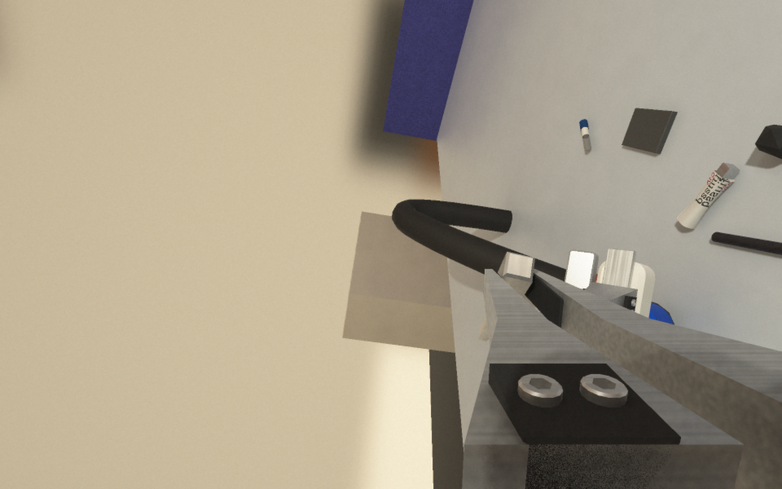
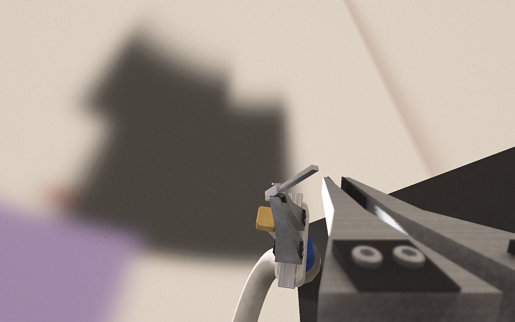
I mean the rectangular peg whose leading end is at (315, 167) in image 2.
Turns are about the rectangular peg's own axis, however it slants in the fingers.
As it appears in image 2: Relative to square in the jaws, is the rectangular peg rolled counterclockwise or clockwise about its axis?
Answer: counterclockwise

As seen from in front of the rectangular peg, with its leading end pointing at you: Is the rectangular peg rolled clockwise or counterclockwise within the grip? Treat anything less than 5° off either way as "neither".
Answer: counterclockwise

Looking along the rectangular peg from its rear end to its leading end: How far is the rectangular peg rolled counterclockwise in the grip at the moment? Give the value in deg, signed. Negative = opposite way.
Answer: -15

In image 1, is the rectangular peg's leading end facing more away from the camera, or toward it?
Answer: away

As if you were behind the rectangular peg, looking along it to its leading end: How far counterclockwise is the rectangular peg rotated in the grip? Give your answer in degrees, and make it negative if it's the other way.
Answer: -15
